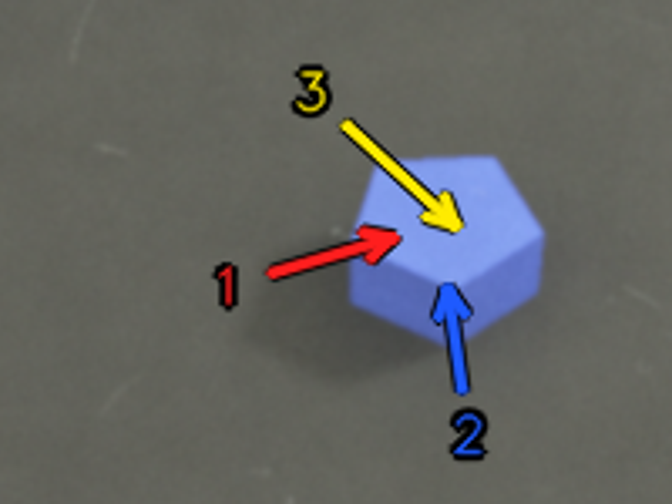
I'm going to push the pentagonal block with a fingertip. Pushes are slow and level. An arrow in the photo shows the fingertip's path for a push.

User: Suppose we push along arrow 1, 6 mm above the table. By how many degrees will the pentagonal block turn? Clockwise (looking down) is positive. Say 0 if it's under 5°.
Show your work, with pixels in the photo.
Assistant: The push goes from (272, 273) to (392, 237).
In the photo, it goes mostly right.
The center of mass is at (442, 246). Projected to the push's height, it's at (442, 262).
The push's line passes above the center of mass.
Pushing right, above the center of mass, turns it clockwise.
Answer: 22
